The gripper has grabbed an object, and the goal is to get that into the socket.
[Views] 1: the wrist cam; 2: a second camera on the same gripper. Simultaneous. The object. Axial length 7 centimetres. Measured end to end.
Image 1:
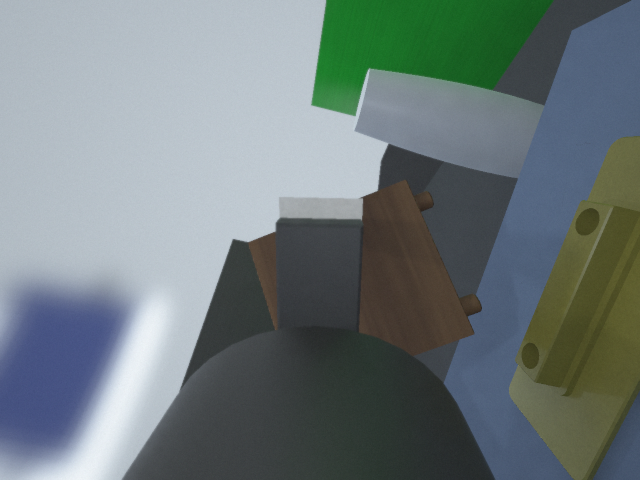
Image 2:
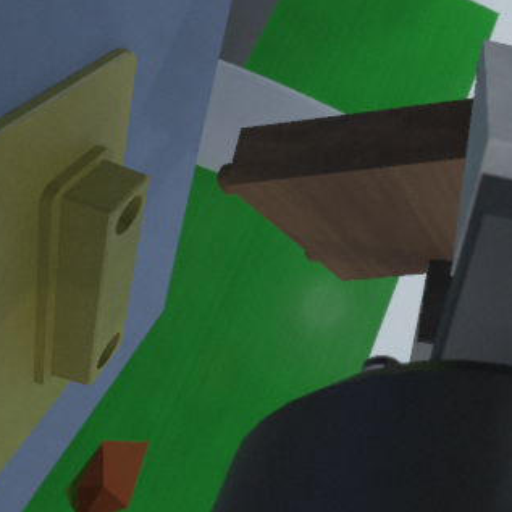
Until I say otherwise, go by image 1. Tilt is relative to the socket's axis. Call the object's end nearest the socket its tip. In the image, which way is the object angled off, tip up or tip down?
Tip up
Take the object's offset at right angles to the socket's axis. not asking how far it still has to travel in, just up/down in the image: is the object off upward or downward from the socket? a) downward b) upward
b
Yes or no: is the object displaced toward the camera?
No
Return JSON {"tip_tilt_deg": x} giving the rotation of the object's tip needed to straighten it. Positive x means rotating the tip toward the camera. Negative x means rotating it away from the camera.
{"tip_tilt_deg": -8}
